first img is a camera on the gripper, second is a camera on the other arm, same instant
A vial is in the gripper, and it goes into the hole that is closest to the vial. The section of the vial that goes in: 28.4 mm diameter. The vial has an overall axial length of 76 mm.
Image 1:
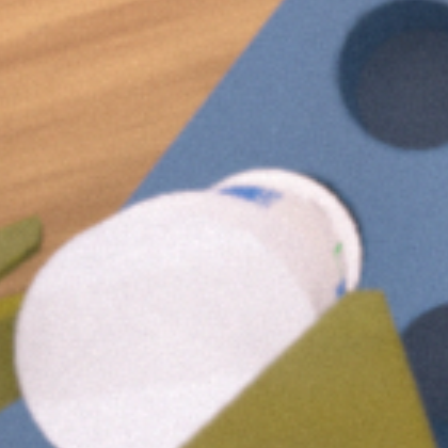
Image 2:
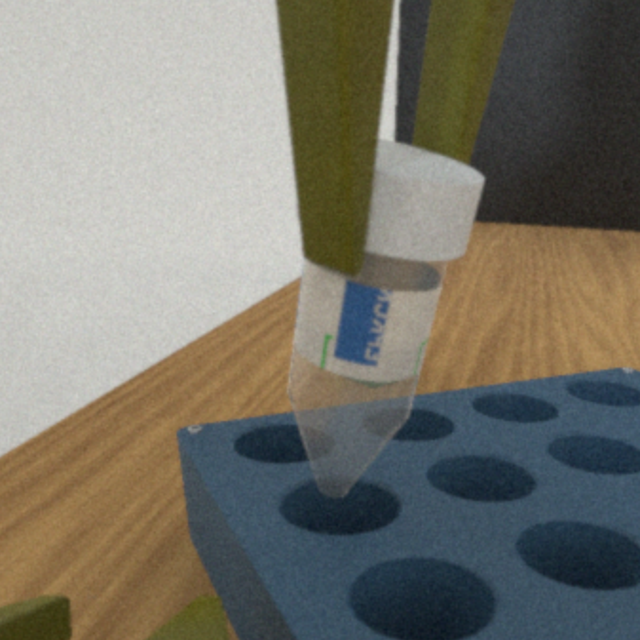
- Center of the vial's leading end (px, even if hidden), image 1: [302, 225]
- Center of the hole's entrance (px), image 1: [282, 250]
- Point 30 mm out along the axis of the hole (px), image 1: [246, 254]
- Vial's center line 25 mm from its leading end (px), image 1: [271, 256]
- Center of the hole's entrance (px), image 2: [340, 502]
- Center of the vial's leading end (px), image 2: [332, 489]
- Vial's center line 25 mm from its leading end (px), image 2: [349, 401]
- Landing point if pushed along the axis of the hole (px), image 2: [332, 492]
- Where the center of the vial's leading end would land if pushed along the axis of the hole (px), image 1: [303, 225]

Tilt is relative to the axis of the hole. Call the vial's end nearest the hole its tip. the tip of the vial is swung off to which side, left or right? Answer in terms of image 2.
left

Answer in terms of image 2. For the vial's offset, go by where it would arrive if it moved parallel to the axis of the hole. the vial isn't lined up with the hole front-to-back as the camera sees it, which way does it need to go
forward, toward the camera

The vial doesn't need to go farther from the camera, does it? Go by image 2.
No, it doesn't.

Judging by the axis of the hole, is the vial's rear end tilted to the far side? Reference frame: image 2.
No

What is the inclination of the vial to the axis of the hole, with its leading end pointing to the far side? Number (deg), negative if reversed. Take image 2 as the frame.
8

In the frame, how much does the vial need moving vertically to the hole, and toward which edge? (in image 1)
4.6 mm, toward the bottom edge

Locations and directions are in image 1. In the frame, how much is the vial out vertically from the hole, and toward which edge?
4.6 mm, toward the top edge

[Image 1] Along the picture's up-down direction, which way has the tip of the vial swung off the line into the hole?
Upward

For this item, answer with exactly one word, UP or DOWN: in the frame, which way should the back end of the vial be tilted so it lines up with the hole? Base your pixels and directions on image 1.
UP
